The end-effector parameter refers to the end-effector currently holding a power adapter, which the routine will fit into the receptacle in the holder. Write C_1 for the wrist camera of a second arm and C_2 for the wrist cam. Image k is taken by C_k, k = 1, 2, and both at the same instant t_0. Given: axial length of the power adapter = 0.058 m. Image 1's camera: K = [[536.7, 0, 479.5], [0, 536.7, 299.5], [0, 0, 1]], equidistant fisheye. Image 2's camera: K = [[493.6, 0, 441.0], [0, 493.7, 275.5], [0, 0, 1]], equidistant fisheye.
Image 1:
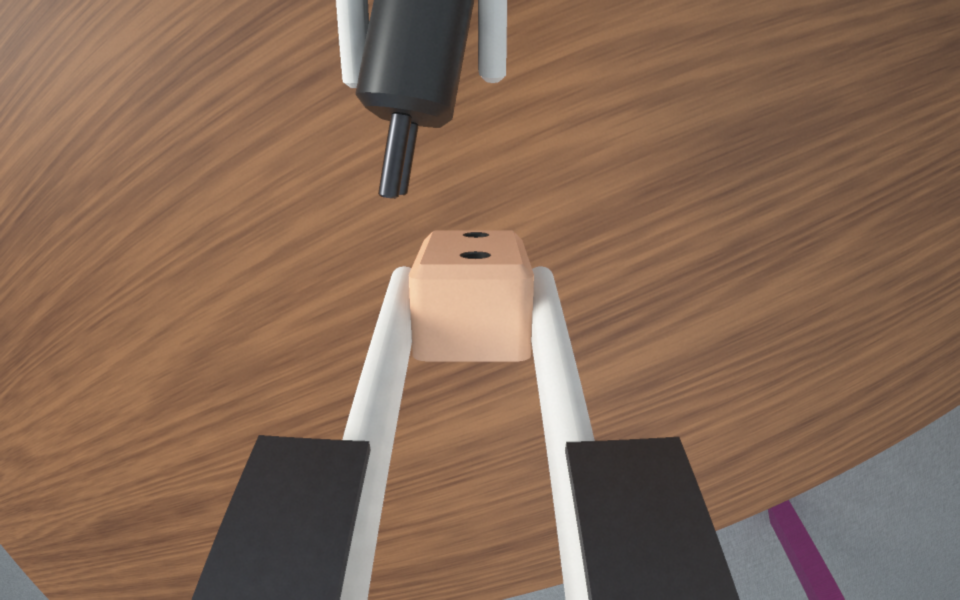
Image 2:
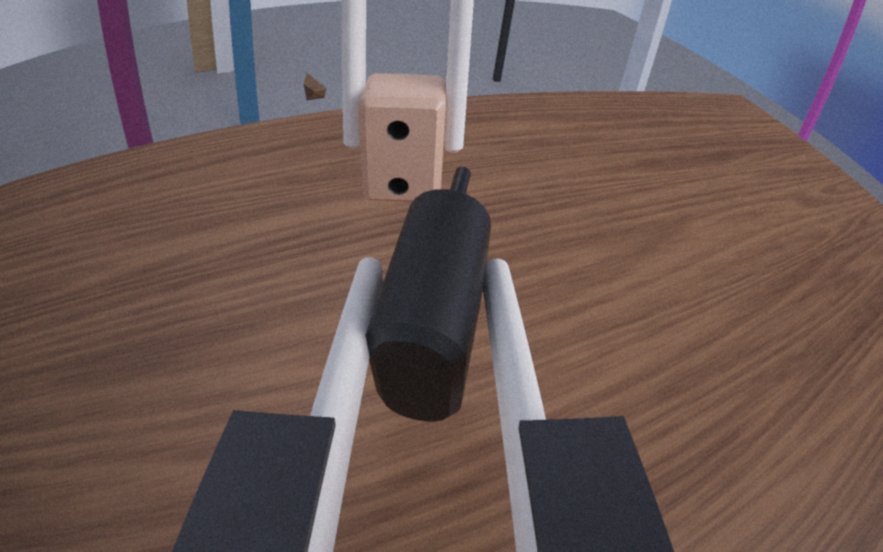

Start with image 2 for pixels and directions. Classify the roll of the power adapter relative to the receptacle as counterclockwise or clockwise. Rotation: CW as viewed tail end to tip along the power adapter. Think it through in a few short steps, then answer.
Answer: Across its tip, its midline runs from (454,197) to (469,199)
Matched to the receptacle, that would run from (454,196) to (469,199)
So it's rolled about 2° counterclockwise
Answer: Counterclockwise
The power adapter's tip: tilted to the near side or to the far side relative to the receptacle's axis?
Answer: Near side
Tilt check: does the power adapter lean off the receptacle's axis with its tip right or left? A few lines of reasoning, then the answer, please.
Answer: Tip at (461,198)
50 mm back along its center line: (422,353)
If it were straight, that would be at (464,343)
The difference has a component of 39.8 px left
At about 4.76 px/mm, that's 39.8 / 4.76 = 8.4 mm
Its tail end leans asin(8.4 / 50) = 10° that way, so its tip points right
Answer: Right
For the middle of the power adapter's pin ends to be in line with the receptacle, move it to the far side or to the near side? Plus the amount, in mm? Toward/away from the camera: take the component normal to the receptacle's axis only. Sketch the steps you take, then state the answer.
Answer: Image 2: tip at (461,198), receptacle at (398,159)
Image 1: tip at (393,195), receptacle at (475,244)
Let g be the gap along the axis, d the offset away from image 2's camera, and s the offset to the right in image 2
s ≈ 18.6 mm
In image 2 it looks 7.7 mm out along the axis: 0.53 g + 0.84 d - 0.1 s = 7.7
In image 1 it looks 11.1 mm out along the axis: 0.97 g + 0.23 d + 0.01 s = 11.1
Solving: g = 10.1 mm, d = 5.0 mm
Answer: 5.0 mm to the near side
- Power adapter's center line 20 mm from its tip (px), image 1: (408,108)
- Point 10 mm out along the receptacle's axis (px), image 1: (475,198)
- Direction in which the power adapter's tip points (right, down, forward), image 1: [-0.17, 0.96, 0.22]
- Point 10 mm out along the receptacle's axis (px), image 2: (394,178)
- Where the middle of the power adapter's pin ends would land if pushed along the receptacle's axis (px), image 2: (461,178)
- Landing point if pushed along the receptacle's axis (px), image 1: (395,239)
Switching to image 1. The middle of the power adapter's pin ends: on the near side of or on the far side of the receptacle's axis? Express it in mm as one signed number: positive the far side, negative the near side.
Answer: +7.1
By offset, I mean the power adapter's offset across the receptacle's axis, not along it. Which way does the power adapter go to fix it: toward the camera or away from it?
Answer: Toward the camera, 7.1 mm.
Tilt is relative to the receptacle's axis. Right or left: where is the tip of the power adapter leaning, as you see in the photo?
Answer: left
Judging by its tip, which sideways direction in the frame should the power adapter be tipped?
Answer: Right
